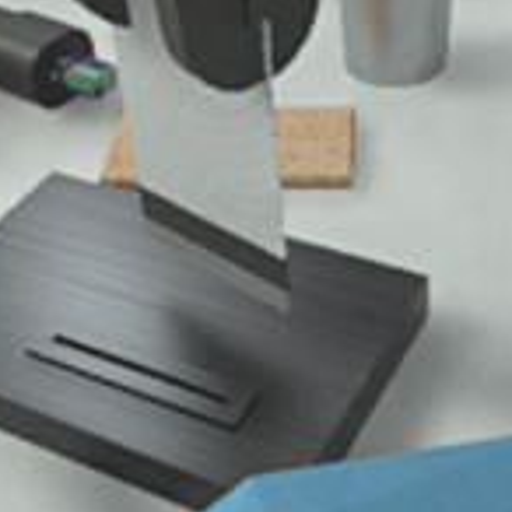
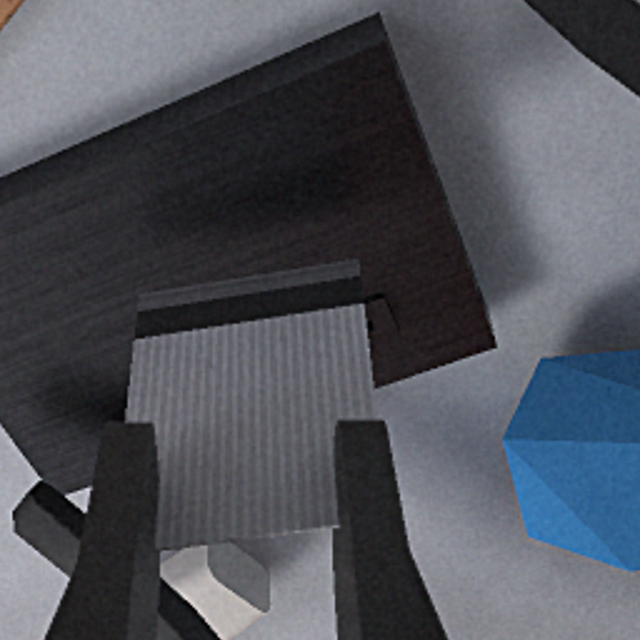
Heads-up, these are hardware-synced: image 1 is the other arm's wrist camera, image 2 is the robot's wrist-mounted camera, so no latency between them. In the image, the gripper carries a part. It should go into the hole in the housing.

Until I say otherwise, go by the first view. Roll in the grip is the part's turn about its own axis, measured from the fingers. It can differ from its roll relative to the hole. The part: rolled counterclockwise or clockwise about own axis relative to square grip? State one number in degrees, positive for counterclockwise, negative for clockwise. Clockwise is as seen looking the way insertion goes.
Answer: 10
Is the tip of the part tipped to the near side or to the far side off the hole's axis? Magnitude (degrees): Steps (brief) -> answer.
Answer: Tip at [214, 272]
30 mm back along its center line: [192, 97]
If it were straight, that would be at [192, 97]
The difference has a component of 0.0 px to the far side
At about 4.0 px/mm, that's 0.0 / 4.0 = 0.0 mm
Its tail end leans asin(0.0 / 30) = 0° that way
So: 0 deg
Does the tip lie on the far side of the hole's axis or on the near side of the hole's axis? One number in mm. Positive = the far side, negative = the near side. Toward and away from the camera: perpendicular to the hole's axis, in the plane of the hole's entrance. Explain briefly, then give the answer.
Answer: The first view: tip at [214, 272], hole at [137, 367]
The second view: tip at [247, 278], hole at [274, 360]
Let g be the gap along the axis, d the offset away from the first view's camera, and s the offset to the right in the first view
s ≈ 13.1 mm
In the first view it looks 11.2 mm out along the axis: 0.71 g + 0.7 d - 0.04 s = 11.2
In the second view it looks -10.6 mm out along the axis: 0.59 g - 0.41 d - 0.7 s = -10.6
Solving: g = 5.4 mm, d = 11.3 mm
So: 11.3
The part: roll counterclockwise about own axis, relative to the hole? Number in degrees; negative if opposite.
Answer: -13
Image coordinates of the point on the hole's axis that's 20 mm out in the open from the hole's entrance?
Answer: [115, 258]
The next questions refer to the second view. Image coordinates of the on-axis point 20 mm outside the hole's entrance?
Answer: [276, 451]
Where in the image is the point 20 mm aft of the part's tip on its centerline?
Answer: [248, 371]
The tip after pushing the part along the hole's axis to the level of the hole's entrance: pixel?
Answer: [247, 256]
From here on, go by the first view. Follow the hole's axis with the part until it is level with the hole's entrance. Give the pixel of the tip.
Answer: [218, 299]
